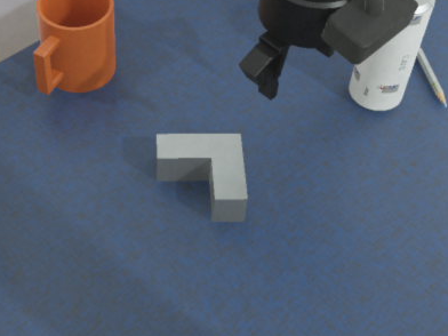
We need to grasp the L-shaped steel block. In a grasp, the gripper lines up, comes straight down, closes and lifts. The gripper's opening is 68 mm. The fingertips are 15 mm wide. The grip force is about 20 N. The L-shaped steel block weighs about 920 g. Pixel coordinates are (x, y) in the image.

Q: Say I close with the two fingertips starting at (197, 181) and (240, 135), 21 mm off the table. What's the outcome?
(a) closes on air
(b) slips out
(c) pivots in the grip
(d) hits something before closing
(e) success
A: e
